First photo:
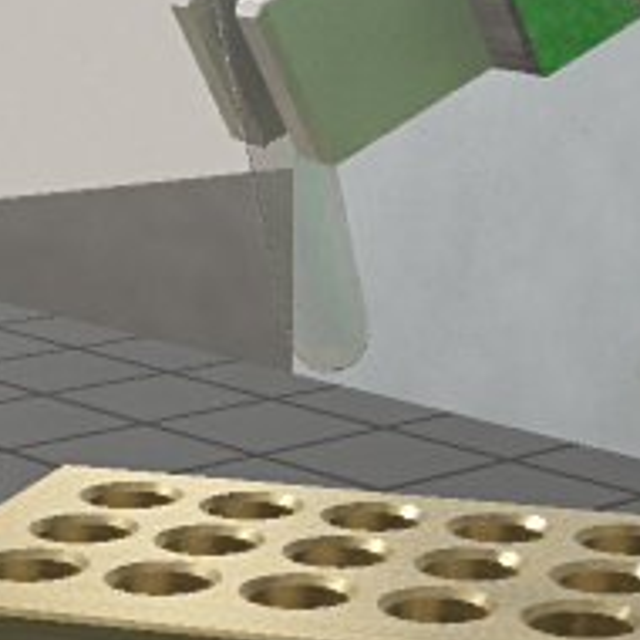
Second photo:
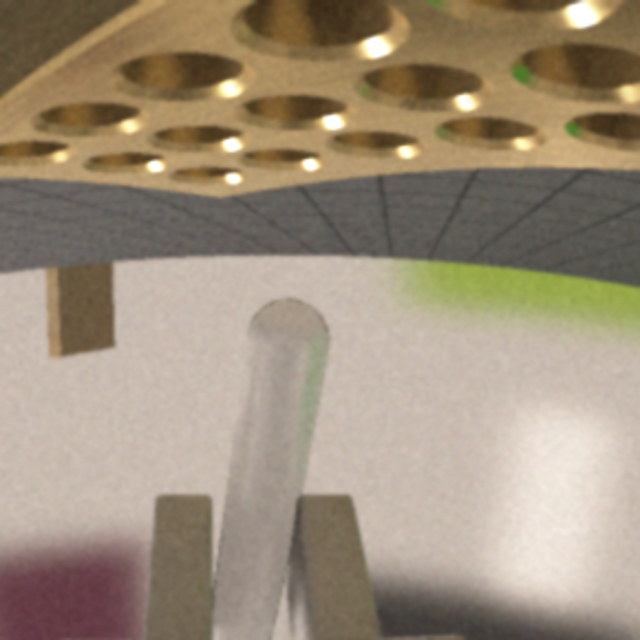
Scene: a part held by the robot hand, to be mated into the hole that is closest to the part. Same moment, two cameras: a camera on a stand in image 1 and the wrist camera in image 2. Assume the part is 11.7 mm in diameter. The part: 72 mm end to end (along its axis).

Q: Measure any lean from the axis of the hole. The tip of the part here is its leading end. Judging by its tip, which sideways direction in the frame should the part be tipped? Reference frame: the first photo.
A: Left
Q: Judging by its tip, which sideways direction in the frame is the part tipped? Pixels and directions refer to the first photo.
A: Right
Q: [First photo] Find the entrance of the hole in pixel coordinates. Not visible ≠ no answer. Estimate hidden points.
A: (338, 551)
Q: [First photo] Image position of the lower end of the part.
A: (337, 370)
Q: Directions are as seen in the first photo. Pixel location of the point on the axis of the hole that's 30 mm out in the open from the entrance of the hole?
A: (339, 348)
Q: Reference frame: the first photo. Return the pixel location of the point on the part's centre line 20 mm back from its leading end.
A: (307, 230)
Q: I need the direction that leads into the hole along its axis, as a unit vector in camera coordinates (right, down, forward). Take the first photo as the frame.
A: [-0.02, 0.93, 0.37]
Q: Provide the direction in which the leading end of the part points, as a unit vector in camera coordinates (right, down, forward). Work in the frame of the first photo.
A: [0.20, 0.91, 0.35]
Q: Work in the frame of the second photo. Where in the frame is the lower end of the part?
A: (294, 300)
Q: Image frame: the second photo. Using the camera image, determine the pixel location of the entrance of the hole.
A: (295, 114)
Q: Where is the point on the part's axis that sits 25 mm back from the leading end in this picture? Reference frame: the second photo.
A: (269, 463)
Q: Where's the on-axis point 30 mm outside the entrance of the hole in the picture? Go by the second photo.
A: (296, 322)
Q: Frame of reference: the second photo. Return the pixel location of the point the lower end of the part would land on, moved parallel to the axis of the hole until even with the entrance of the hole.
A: (292, 114)
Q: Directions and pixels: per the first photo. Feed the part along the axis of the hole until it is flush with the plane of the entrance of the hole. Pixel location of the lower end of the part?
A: (335, 551)
